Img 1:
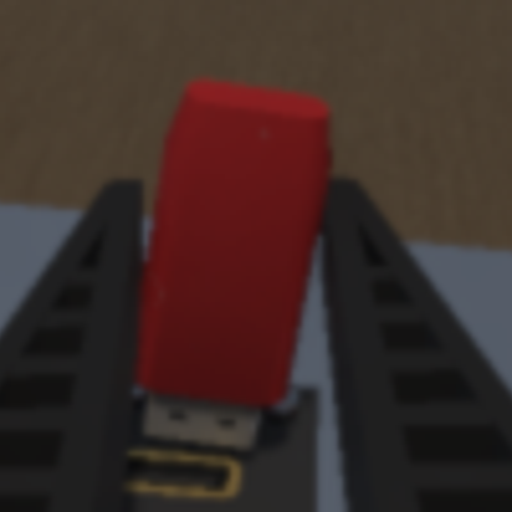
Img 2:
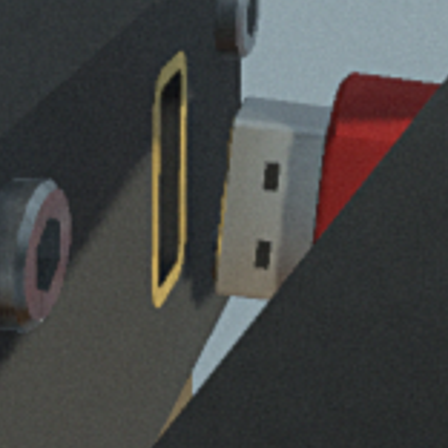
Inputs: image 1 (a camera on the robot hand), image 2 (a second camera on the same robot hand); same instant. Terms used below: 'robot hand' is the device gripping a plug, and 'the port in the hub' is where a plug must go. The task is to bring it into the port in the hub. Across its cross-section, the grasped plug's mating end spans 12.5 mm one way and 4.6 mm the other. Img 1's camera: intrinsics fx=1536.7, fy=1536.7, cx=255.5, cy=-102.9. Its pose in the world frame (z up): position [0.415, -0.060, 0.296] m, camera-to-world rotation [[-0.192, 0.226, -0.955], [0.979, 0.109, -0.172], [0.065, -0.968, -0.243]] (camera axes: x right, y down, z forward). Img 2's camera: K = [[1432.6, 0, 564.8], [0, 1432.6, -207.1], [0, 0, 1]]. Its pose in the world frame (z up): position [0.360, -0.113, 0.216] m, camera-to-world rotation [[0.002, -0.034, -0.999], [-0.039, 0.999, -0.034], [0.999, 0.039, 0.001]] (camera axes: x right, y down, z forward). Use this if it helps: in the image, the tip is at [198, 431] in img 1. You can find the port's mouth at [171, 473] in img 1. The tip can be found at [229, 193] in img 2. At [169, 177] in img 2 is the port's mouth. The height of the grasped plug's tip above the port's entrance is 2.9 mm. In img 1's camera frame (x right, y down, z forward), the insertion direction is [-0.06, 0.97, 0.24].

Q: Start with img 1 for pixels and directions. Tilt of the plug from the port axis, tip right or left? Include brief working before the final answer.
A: Tip at [198, 431]
30 mm back along its center line: [241, 189]
If it were straight, that would be at [214, 187]
The difference has a component of 27.8 px right
At about 9.22 px/mm, that's 27.8 / 9.22 = 3.0 mm
Its tail end leans asin(3.0 / 30) = 6° that way, so its tip points left
=> Left
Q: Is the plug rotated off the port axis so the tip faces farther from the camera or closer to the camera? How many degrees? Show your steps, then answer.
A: Tip at [198, 431]
30 mm back along its center line: [241, 189]
If it were straight, that would be at [214, 187]
The difference has a component of 0.2 px farther from the camera
At about 3.94 px/mm, that's 0.2 / 3.94 = 0.1 mm
Its tail end leans asin(0.1 / 30) = 0° that way
=> 0°
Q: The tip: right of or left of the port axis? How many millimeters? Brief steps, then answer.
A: Tip at [198, 431], port at [171, 473]
Gap along the axis ≈ 2.9 mm
Pushed straight in, it lands at [197, 454]
Its miss has a component of 24.9 px right
Scale that way ≈ 8.9 px/mm
Offset = 24.9 / 8.9 = 2.8 mm
=> Right, 2.8 mm
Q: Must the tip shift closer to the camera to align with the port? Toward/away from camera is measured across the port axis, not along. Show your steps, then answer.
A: Img 1: tip at [198, 431], port at [171, 473]
Img 2: tip at [229, 193], port at [169, 177]
Let g be the gap along the axis, d the offset away from img 1's camera, and s the offset to the right in img 1
s ≈ 2.8 mm
In img 1 it looks 4.5 mm out along the axis: 0.82 g + 0.57 d - 0.01 s = 4.5
In img 2 it looks 4.0 mm out along the axis: 0.97 g + 0.22 d + 0.11 s = 4.0
Solving: g = 3.0 mm, d = 3.7 mm
=> Yes
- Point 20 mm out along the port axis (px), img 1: [180, 310]
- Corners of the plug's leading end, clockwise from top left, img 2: [246, 92], [228, 262], [211, 297], [230, 119]
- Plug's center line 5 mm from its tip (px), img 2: [304, 203]
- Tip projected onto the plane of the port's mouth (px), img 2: [185, 192]
